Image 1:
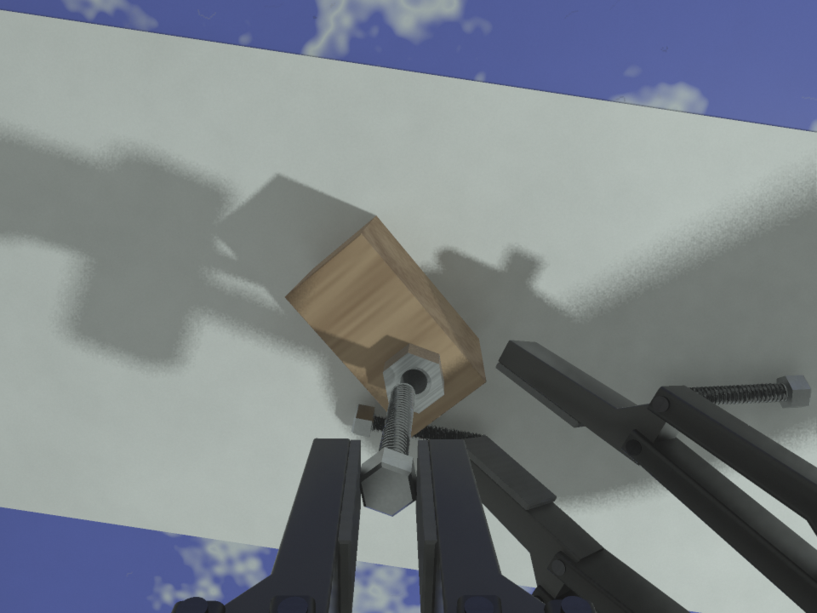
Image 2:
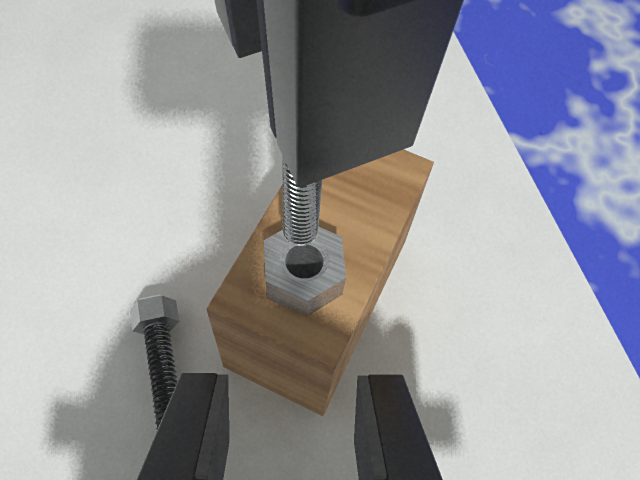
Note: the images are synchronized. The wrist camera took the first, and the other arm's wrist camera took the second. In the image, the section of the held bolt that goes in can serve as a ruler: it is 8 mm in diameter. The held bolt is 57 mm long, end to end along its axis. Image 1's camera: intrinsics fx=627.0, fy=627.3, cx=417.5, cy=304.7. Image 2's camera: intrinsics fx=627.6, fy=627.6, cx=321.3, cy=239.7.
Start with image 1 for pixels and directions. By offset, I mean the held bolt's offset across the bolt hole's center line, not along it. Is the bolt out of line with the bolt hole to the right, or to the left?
left

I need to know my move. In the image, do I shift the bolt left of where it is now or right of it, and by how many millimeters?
Right of it, 2.7 mm

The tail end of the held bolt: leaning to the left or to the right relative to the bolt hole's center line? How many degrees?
0°
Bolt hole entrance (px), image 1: [413, 383]
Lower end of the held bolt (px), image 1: [403, 394]
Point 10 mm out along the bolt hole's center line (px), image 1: [412, 395]
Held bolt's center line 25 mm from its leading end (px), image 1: [397, 429]
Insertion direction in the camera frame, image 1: [0.04, -0.26, 0.97]
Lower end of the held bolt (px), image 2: [300, 231]
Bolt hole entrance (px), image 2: [304, 258]
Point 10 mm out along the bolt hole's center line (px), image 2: [305, 238]
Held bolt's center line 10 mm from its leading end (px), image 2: [301, 208]
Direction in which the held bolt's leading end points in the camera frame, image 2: [-0.05, 0.47, 0.88]
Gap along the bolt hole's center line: 8.7 mm
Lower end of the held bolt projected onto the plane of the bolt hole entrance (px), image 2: [299, 249]
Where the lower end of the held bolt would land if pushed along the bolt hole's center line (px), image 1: [405, 383]
